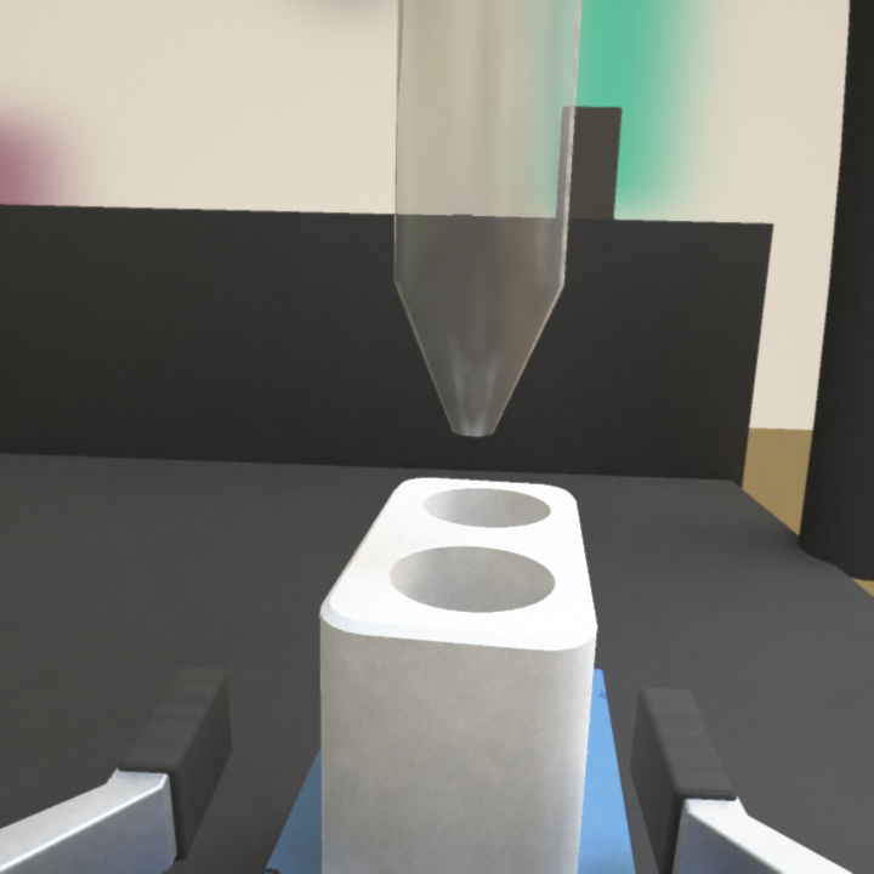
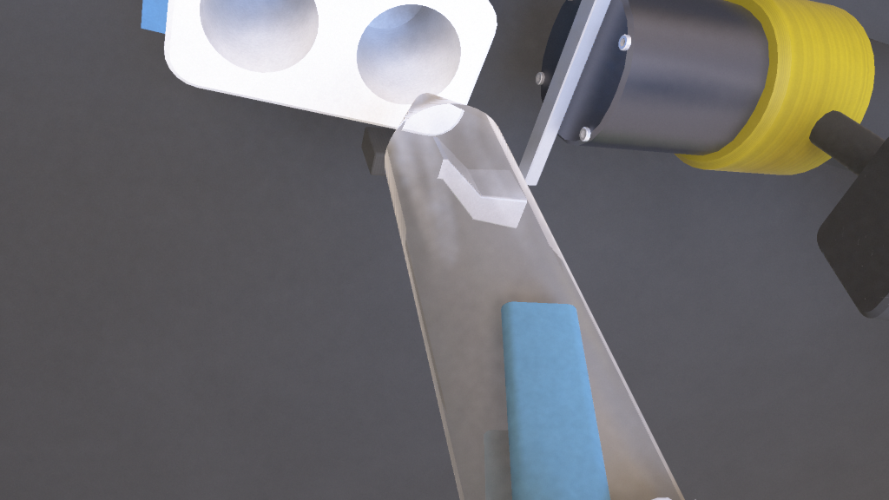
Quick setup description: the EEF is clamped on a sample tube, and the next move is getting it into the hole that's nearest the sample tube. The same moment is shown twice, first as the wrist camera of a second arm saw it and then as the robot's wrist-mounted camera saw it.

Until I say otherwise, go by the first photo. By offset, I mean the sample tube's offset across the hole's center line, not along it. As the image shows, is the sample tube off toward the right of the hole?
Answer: No
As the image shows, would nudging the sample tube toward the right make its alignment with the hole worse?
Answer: No
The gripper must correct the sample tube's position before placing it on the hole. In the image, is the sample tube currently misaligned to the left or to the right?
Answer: To the left
